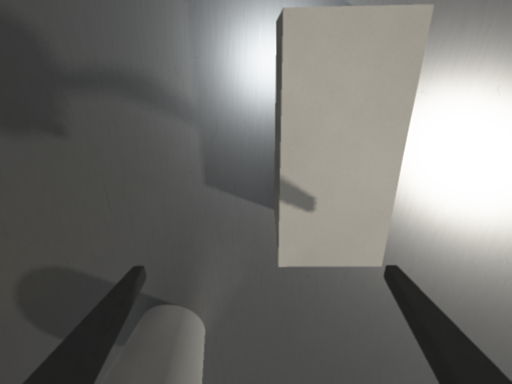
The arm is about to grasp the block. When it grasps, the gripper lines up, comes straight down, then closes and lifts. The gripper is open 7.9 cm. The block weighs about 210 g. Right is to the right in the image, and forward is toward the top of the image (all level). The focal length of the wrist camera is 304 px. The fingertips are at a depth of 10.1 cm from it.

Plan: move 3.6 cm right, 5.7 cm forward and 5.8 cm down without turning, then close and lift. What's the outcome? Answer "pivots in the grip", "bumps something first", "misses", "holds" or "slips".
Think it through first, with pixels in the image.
Open fingertips: [256, 74] and [444, 71]
Their height above the table: 2.2 cm
Way in: clear.
The fingers overlap it by 3.0 cm from their tips.
Width at the pads: 4.5 cm
Once gripped, the pads press on it about 5° from head-on.
Weight: about 210 g
Center of mass: [327, 141], 2.8 cm horizontally from the middle of where it's gripped
The pads can hold that.
Answer: holds

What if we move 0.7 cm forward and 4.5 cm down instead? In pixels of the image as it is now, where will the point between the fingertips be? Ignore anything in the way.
[263, 192]

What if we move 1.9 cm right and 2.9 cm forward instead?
[329, 193]

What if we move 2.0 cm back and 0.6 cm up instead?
[263, 328]

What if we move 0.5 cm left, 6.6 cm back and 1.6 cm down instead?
[251, 359]

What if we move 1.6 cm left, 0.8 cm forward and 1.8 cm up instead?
[204, 290]

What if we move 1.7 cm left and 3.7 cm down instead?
[225, 215]

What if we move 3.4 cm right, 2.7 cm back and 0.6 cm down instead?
[350, 317]

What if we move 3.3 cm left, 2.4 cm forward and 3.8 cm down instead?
[183, 162]
